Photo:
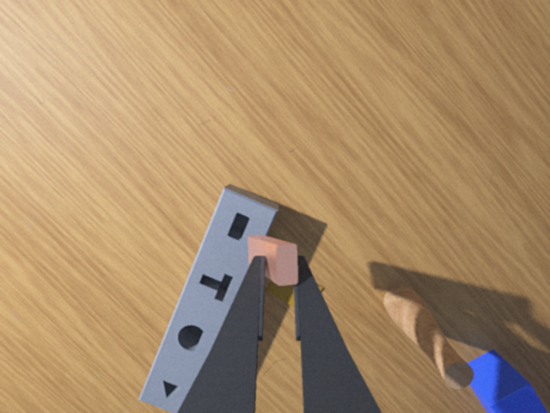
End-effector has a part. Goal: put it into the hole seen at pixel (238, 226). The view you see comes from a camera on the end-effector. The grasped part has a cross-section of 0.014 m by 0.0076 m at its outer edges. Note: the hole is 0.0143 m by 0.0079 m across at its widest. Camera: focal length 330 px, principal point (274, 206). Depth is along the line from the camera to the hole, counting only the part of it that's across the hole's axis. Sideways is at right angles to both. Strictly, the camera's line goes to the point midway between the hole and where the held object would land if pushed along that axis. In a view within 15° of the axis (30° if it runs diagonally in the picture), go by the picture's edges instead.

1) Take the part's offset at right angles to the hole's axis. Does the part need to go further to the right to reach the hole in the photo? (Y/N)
N
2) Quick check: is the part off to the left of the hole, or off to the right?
It's off to the right.
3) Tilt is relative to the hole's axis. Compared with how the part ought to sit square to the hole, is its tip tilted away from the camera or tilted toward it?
Away from the camera
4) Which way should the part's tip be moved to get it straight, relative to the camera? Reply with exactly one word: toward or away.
toward
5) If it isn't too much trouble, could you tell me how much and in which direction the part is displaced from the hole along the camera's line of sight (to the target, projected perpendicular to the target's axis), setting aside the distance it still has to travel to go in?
0.9 mm away from the camera
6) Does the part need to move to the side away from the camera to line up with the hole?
No
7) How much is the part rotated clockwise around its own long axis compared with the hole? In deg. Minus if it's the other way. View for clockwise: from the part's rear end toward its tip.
-23
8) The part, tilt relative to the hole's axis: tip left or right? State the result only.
Left
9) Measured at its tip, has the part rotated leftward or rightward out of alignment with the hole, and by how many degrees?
Leftward, 13°
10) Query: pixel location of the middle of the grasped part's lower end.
(256, 249)
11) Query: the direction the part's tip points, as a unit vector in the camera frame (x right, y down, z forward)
[-0.29, 0.01, 0.96]
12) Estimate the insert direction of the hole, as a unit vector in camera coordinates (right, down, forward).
[0.02, -0.17, 0.99]
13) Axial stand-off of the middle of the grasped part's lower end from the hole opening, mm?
23.5 mm
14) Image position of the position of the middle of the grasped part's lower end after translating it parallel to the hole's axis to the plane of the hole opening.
(259, 237)
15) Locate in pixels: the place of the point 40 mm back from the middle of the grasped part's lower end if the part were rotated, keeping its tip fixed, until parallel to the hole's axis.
(247, 283)
